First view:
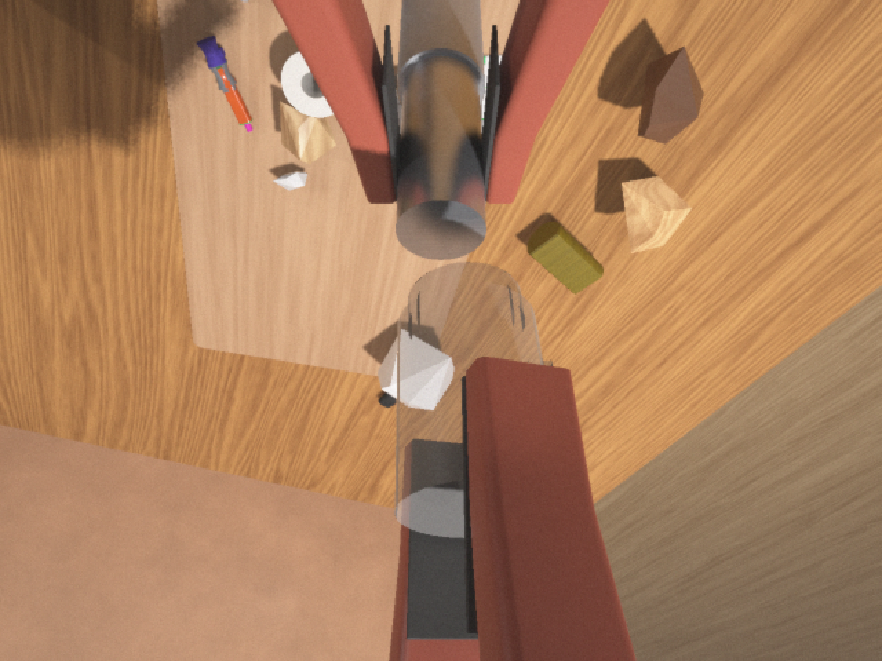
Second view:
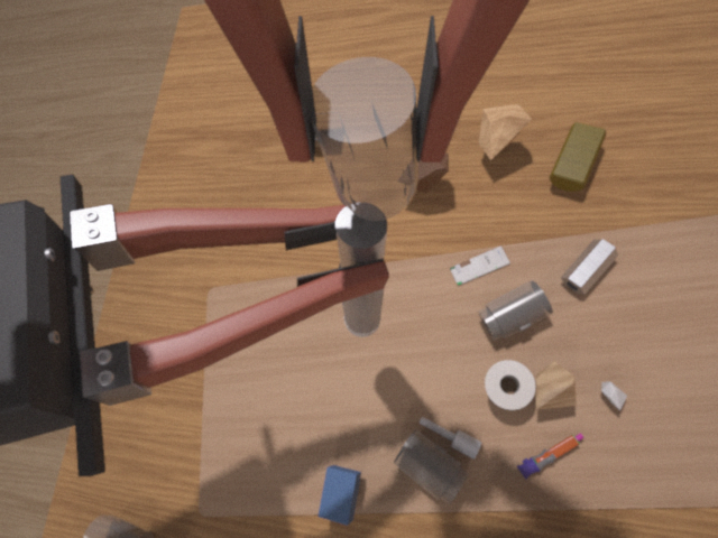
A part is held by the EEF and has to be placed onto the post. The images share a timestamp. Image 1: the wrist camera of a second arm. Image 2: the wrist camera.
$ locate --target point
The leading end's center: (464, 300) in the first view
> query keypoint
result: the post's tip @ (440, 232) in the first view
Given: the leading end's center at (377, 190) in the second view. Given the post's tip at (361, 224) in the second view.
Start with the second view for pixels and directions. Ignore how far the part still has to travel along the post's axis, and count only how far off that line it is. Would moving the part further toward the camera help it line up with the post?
Yes
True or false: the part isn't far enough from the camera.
False
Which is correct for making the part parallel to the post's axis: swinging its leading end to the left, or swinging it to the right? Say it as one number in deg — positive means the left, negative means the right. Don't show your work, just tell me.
7
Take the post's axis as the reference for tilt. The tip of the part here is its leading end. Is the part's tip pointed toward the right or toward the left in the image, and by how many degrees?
Toward the right, 7°
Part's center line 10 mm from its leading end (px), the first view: (466, 333)
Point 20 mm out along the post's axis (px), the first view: (440, 301)
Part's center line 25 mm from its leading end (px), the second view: (370, 152)
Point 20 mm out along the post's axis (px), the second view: (361, 200)
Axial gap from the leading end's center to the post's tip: 14.3 mm
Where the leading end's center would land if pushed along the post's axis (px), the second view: (376, 208)
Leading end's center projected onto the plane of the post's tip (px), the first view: (463, 253)
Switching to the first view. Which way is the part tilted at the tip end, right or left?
Left
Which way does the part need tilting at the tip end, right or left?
Right
